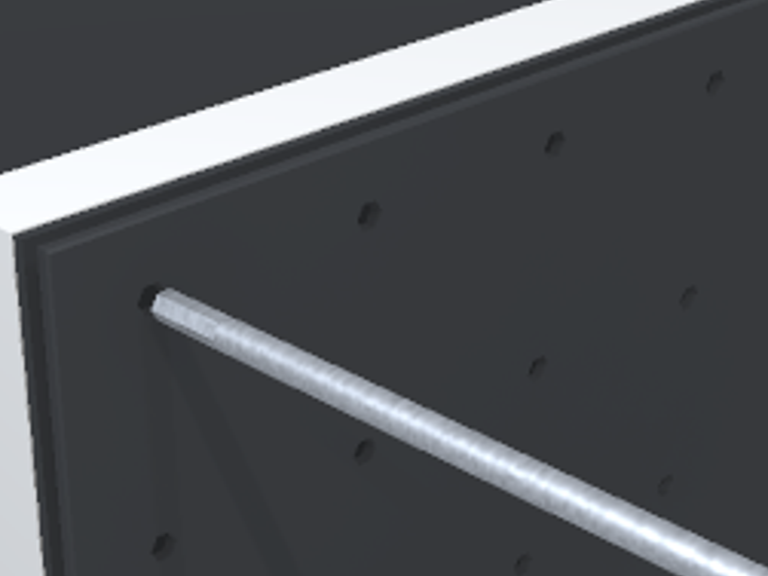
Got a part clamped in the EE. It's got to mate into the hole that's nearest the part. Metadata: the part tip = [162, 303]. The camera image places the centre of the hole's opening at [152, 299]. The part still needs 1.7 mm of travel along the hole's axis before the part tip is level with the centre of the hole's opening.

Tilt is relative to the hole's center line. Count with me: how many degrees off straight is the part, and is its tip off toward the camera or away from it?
7 degrees, toward the camera.

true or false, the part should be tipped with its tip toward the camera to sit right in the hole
false

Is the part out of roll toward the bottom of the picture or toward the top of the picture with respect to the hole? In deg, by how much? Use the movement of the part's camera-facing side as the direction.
Unclear from this view: probably between 19° up and 10° down. A closer look or another angle would help.
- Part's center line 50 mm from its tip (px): [527, 478]
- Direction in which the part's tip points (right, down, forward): [-0.67, -0.38, 0.63]
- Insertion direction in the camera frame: [-0.59, -0.37, 0.72]
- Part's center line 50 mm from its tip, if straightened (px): [495, 469]
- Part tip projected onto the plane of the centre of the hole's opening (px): [153, 299]
